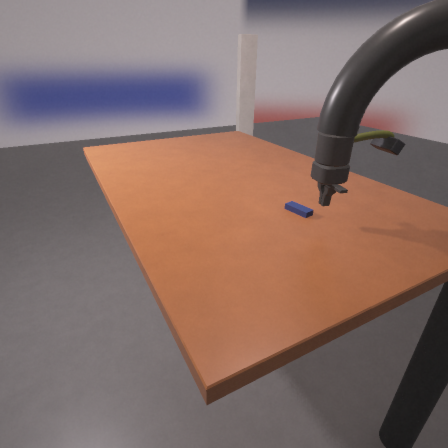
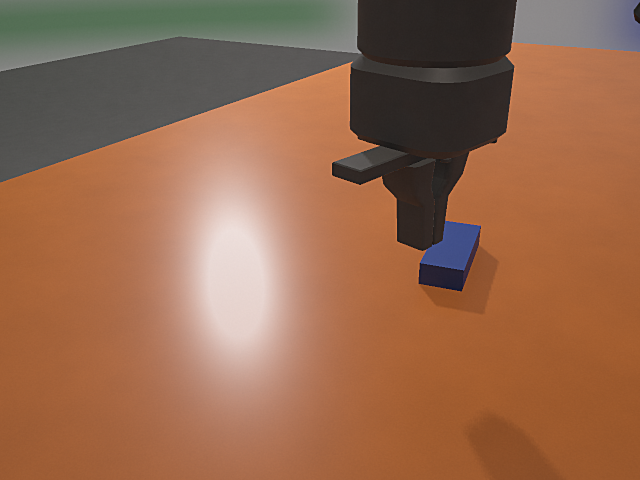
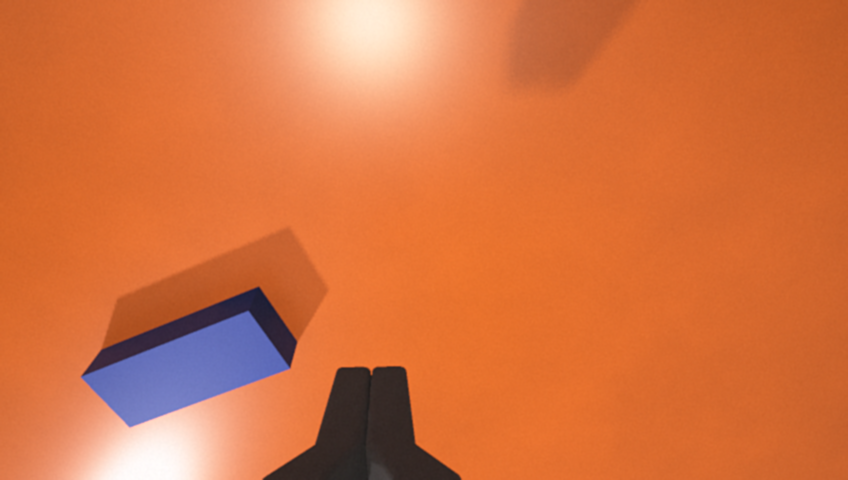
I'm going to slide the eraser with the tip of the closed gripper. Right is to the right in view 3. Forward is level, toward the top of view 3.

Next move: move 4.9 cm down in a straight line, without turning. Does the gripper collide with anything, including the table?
Yes
